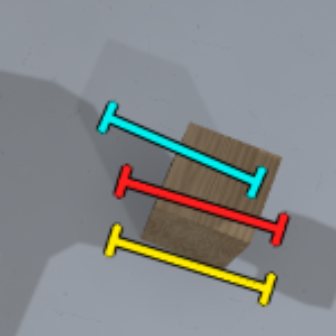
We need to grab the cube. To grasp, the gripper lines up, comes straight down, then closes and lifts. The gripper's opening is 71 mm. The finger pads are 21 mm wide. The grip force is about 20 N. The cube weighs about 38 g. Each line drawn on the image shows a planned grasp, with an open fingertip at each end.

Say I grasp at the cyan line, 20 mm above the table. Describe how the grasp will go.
A finger hits the cube on the way in.
